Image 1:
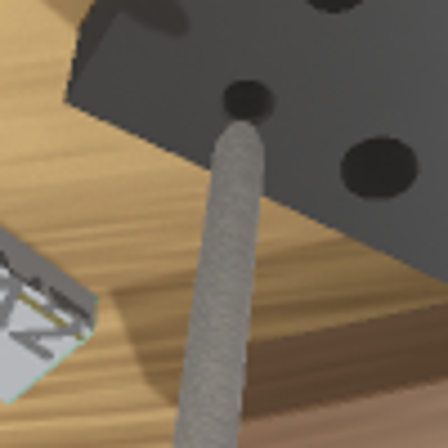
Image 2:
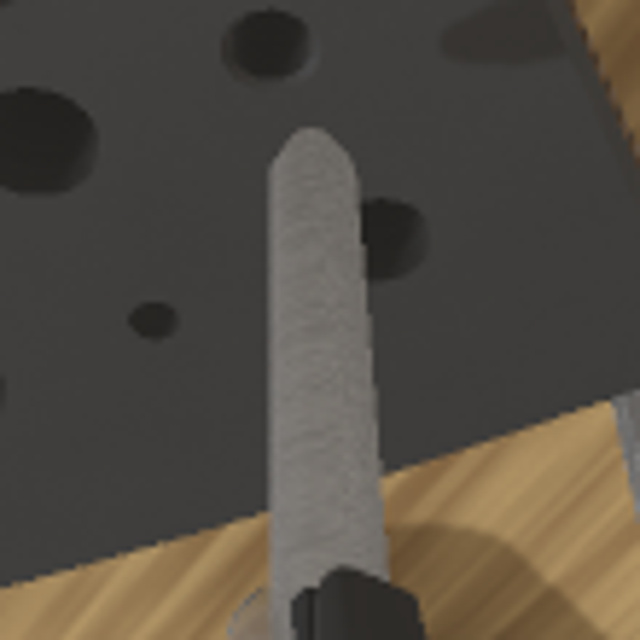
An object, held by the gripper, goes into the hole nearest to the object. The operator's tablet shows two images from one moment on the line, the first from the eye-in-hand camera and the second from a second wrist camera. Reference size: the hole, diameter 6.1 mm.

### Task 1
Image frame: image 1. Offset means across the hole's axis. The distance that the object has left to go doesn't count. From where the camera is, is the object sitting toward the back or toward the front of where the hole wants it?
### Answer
front

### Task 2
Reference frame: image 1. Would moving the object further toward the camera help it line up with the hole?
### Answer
No

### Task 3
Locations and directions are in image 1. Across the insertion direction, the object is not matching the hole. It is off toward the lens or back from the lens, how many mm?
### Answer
Toward the lens, 3.0 mm.

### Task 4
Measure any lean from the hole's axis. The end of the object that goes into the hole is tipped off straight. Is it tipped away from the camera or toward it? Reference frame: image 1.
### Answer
toward

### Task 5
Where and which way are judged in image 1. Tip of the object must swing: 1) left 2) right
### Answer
1

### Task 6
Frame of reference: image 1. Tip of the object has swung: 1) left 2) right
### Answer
2

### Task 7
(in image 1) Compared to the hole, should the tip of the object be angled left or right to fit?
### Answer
Left.
